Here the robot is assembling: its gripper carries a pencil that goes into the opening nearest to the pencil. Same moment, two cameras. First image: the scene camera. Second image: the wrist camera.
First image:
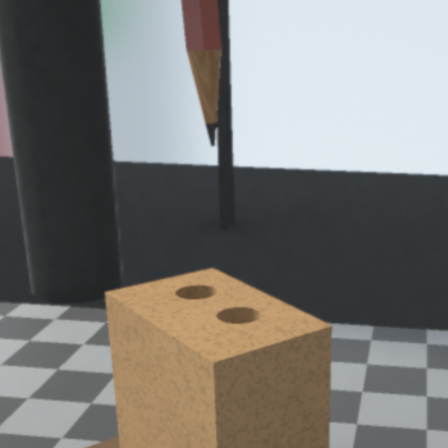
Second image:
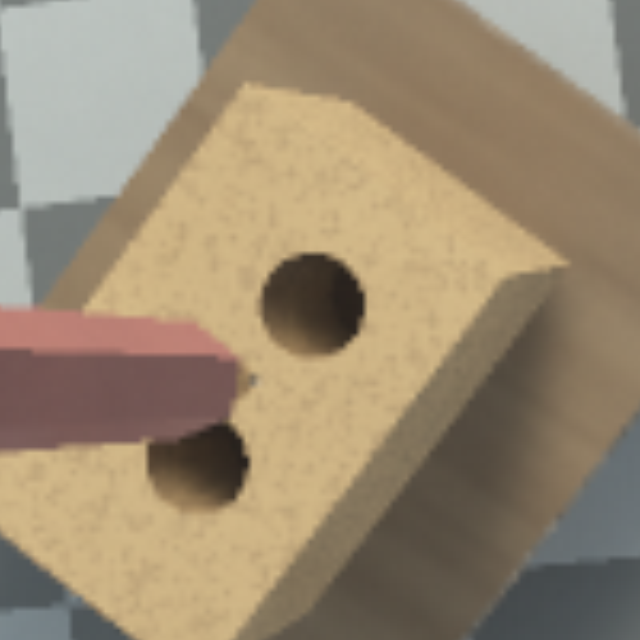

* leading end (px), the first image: (212, 146)
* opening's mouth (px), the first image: (196, 292)
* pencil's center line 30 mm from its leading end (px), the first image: (200, 16)
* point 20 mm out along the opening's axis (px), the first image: (192, 218)
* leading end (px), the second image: (252, 380)
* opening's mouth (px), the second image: (312, 306)
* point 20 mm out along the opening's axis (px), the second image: (267, 313)
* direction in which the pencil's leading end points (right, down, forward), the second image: [0.32, 0.00, 0.95]
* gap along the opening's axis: 38.1 mm
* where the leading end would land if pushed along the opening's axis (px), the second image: (340, 356)
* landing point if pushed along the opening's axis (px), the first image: (218, 290)

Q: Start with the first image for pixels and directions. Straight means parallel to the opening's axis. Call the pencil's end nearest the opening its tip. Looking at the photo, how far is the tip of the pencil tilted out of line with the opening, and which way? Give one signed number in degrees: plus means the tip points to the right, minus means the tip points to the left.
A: 3°

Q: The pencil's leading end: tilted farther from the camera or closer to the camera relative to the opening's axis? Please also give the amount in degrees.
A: closer, 2°

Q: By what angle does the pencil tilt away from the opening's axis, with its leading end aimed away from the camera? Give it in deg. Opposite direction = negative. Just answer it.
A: -2

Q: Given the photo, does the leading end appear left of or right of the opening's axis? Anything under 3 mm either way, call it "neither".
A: right

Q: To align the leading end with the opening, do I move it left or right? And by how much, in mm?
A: left, 5.8 mm
